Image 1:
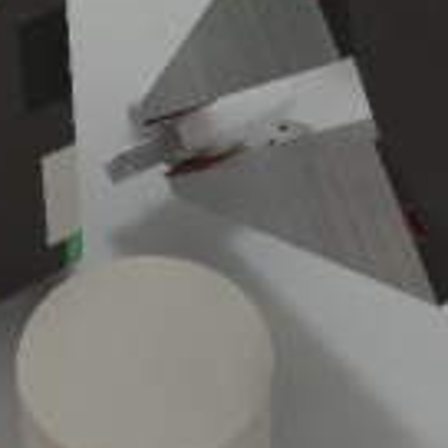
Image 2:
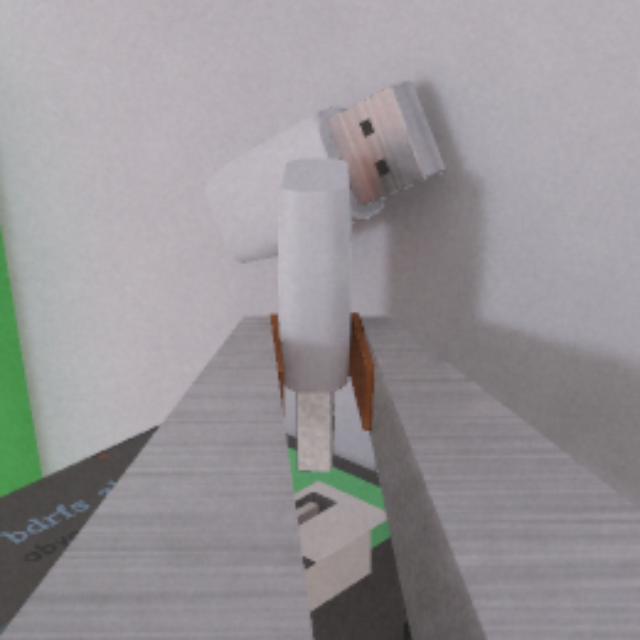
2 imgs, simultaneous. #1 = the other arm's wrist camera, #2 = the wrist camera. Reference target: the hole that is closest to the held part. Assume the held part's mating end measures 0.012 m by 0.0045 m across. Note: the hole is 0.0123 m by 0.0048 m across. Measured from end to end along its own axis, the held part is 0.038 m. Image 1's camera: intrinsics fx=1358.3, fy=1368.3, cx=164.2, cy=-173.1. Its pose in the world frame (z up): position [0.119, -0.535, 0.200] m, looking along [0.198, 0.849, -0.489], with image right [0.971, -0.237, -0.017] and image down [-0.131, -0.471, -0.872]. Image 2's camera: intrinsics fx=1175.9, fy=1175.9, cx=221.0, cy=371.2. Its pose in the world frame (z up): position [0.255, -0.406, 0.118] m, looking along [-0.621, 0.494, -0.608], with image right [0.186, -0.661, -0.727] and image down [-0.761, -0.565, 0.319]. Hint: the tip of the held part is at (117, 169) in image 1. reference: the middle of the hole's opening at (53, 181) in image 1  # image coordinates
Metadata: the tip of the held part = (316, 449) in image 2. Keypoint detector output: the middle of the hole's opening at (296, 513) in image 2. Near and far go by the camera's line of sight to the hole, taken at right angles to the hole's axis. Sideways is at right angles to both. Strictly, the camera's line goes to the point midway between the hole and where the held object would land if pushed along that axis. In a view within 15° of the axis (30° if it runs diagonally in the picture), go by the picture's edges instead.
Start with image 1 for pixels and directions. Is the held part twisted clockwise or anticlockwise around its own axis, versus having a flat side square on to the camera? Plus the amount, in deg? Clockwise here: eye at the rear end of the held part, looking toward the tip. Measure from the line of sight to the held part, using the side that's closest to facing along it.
clockwise, 3°
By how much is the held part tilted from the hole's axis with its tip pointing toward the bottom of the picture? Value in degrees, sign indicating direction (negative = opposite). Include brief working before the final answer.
Tip at (117, 169)
30 mm back along its center line: (246, 109)
If it were straight, that would be at (243, 109)
The difference has a component of 1.7 px toward the bottom of the picture
At about 5.12 px/mm, that's 1.7 / 5.12 = 0.3 mm
Its rear end leans asin(0.3 / 30) = 1° that way, so its tip points toward the top of the picture
Answer: -1
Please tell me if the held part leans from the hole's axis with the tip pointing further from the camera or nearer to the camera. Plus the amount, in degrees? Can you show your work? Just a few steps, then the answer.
Tip at (117, 169)
30 mm back along its center line: (246, 109)
If it were straight, that would be at (243, 109)
The difference has a component of 1.8 px nearer to the camera
At about 2.27 px/mm, that's 1.8 / 2.27 = 0.8 mm
Its rear end leans asin(0.8 / 30) = 2° that way, so its tip points further from the camera
Answer: further, 2°
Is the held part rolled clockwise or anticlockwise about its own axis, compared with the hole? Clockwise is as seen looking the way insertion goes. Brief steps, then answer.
Across its tip, its midline runs from (112, 158) to (122, 180)
Matched to the hole, that would run from (111, 162) to (123, 176)
So it's rolled about 40° anticlockwise
Answer: anticlockwise
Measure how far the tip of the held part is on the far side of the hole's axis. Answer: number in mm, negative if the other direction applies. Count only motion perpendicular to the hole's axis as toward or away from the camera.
-2.7
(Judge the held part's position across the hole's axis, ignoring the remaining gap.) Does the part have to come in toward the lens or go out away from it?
out
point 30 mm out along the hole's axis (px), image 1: (184, 120)
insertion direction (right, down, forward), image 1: [-0.83, 0.28, -0.47]
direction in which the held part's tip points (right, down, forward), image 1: [-0.85, 0.28, -0.45]
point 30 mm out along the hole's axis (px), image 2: (290, 313)
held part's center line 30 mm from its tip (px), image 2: (315, 234)
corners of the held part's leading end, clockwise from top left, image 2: (302, 426), (335, 427), (331, 473), (296, 472)
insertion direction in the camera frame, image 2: [0.05, 0.91, 0.42]
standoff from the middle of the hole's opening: 11.7 mm
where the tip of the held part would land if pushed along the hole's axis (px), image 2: (317, 524)
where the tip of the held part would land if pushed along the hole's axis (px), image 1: (63, 194)
